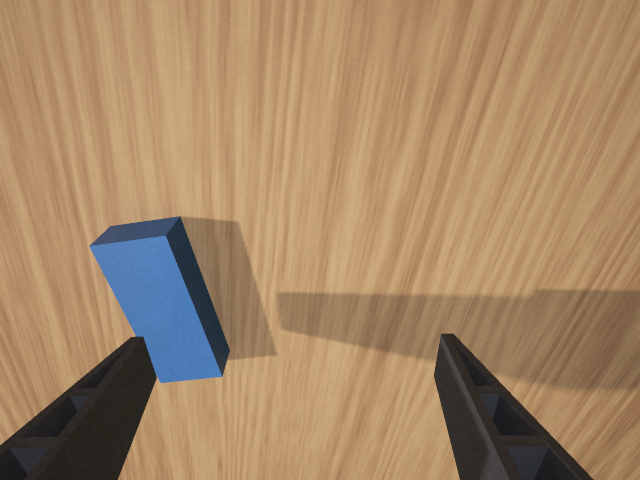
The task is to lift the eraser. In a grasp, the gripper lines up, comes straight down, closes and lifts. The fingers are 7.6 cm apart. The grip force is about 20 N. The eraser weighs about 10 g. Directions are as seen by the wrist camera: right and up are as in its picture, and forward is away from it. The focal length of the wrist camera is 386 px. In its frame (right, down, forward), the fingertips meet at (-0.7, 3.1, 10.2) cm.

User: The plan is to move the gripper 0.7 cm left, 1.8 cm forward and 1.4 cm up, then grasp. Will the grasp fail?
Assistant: Yes.

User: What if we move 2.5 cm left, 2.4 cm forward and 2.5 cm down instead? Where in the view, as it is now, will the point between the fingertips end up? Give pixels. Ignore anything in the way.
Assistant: (221, 411)

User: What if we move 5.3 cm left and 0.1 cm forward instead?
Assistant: (95, 356)

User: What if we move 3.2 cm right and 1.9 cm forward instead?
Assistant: (398, 338)

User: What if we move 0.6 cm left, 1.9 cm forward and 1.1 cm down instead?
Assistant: (276, 373)
